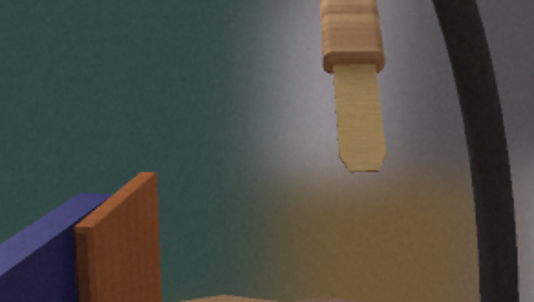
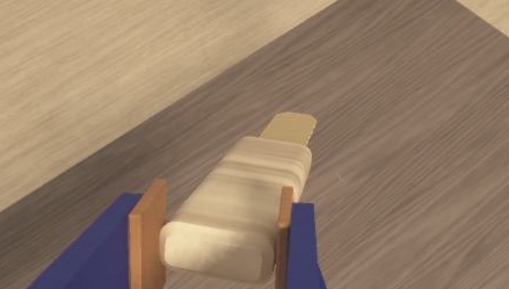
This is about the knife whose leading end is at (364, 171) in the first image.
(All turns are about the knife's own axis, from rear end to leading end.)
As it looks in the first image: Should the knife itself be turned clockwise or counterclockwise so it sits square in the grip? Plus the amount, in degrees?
clockwise, 4°

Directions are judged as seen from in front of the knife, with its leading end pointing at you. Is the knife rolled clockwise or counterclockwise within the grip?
counterclockwise
